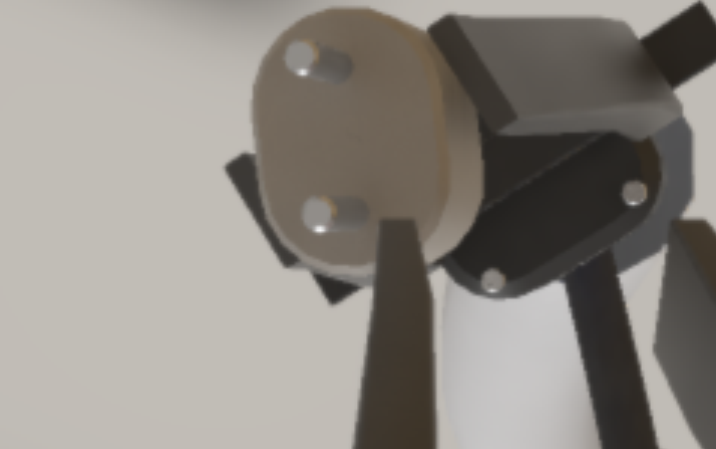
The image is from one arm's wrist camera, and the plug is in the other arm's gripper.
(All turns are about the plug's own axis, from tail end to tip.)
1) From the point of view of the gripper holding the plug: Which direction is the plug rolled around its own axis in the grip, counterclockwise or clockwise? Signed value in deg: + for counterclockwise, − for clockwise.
+26

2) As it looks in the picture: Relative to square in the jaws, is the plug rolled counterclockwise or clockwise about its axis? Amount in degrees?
26° clockwise

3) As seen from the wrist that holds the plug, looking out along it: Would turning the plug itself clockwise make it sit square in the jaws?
Yes

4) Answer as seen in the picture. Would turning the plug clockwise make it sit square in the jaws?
No
